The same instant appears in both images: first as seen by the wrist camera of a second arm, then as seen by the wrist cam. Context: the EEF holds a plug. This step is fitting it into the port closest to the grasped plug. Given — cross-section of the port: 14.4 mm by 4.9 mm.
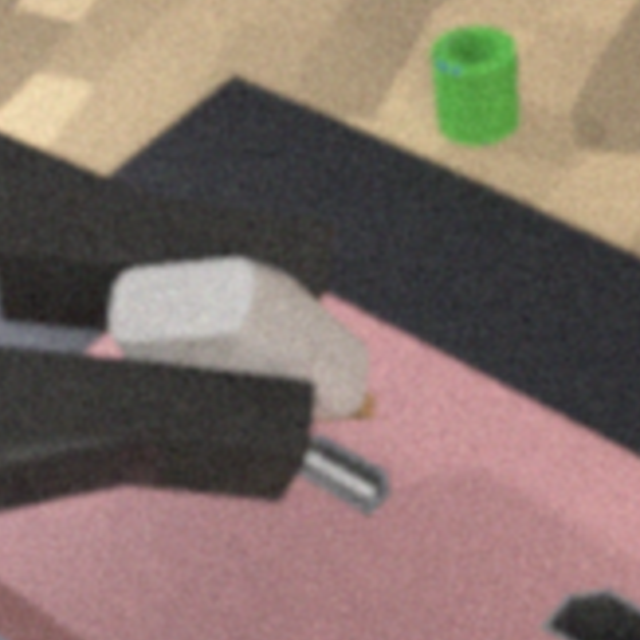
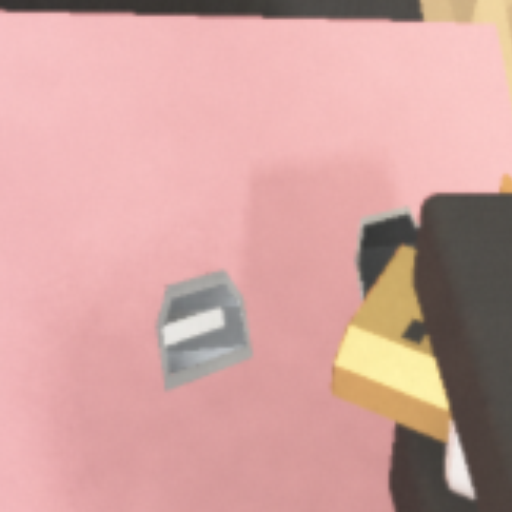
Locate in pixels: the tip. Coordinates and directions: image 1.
(322,404)
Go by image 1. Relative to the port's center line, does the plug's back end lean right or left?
Left
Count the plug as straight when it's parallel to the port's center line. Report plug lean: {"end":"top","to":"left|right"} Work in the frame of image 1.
{"end":"top","to":"left"}
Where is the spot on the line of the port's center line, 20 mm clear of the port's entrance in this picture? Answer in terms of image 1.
(313,364)
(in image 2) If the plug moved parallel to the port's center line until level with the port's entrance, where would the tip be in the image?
(203,325)
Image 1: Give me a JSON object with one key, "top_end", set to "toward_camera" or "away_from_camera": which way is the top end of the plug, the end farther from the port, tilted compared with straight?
{"top_end": "toward_camera"}
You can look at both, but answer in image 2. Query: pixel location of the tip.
(371,308)
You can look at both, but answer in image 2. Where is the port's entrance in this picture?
(203,325)
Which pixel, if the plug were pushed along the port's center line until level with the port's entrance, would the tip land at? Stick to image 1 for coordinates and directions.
(337,470)
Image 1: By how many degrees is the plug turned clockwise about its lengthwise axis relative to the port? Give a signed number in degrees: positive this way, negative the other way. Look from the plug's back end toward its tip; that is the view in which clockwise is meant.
-29
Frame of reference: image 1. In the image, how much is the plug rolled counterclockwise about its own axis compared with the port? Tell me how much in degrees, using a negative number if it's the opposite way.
29
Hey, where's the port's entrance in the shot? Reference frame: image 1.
(337,469)
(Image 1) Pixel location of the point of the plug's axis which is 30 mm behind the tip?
(205,319)
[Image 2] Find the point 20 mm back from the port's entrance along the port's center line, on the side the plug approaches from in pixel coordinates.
(472,298)
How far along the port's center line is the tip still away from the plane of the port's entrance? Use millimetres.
13 mm
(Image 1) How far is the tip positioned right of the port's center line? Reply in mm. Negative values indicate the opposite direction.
0
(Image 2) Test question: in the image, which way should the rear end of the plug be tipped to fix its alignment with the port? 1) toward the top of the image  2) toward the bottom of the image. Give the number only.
1
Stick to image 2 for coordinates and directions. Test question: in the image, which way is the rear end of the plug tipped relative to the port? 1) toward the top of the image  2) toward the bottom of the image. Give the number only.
2
